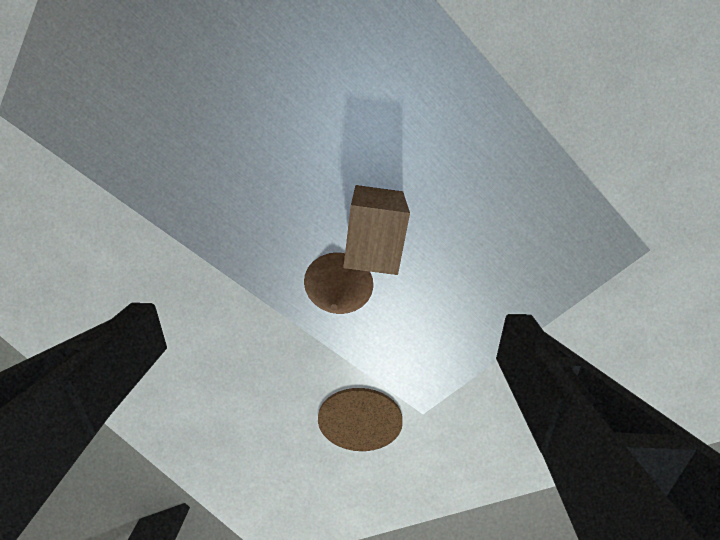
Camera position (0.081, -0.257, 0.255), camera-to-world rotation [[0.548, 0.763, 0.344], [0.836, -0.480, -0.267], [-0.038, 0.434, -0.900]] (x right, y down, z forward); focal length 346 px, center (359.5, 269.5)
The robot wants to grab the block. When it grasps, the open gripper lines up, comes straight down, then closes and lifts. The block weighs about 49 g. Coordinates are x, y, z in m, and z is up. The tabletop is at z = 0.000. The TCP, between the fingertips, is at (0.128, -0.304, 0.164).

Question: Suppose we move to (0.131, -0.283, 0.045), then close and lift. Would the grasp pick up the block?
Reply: Yes.

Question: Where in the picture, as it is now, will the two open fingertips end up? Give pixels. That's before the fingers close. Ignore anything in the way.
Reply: (294, 203) and (470, 206)

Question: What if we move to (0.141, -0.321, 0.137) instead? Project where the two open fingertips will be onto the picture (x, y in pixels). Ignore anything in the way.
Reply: (193, 327) and (452, 335)

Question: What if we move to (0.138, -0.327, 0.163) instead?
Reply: (141, 371) and (447, 382)

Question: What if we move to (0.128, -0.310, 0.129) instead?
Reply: (200, 283) and (458, 290)

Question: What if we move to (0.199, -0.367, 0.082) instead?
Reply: (245, 371) and (411, 377)

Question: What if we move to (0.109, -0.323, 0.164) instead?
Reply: (75, 310) and (414, 321)

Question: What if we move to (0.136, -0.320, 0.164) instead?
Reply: (147, 363) and (463, 374)

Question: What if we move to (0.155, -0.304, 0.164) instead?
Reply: (219, 380) and (532, 391)
